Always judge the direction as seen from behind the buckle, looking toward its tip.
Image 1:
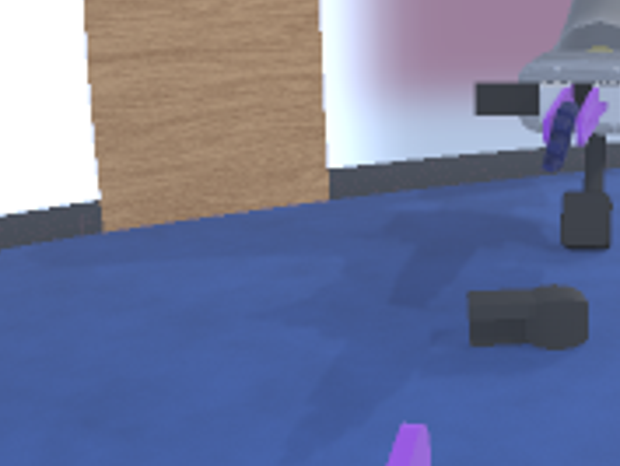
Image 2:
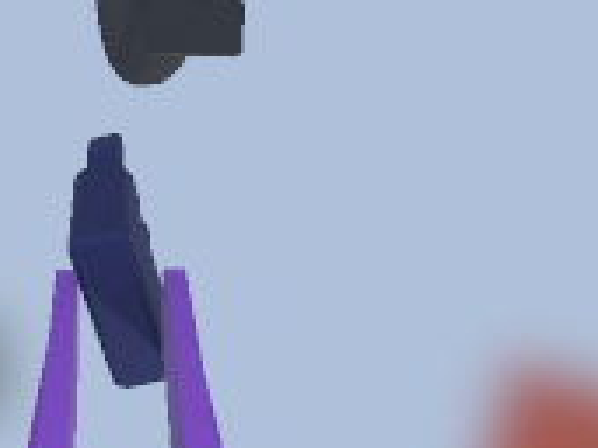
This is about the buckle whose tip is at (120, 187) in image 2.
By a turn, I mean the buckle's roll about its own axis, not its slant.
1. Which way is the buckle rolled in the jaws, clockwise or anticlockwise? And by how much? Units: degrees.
15° anticlockwise
